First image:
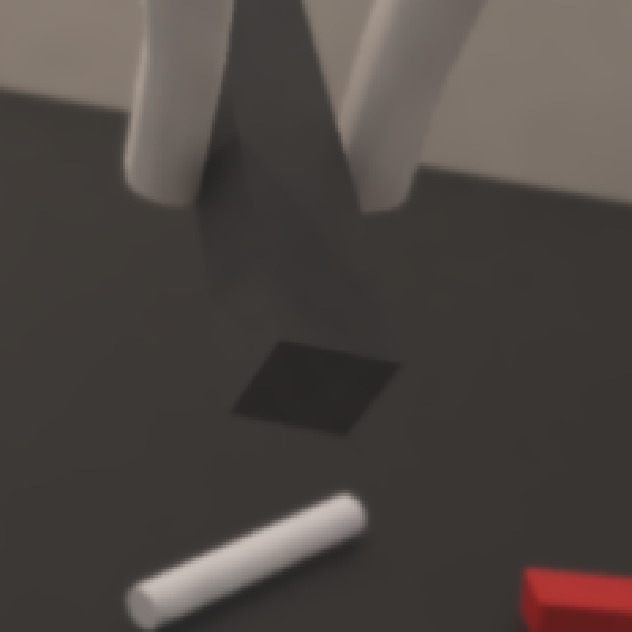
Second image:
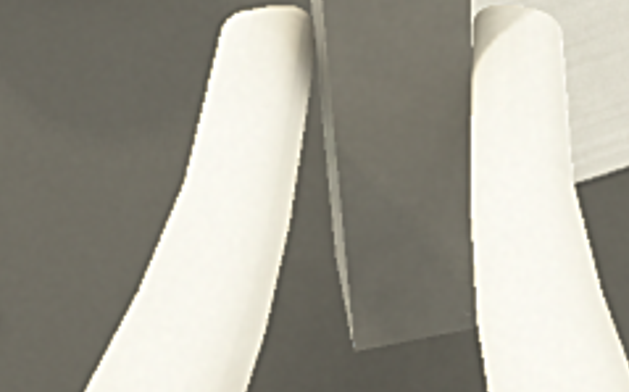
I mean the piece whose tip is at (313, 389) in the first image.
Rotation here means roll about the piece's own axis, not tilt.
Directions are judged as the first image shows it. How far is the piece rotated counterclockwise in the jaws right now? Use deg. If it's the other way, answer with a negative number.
-13
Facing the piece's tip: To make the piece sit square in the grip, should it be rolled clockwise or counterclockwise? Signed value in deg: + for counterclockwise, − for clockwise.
+13
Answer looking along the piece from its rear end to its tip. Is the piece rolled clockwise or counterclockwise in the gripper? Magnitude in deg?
13° counterclockwise
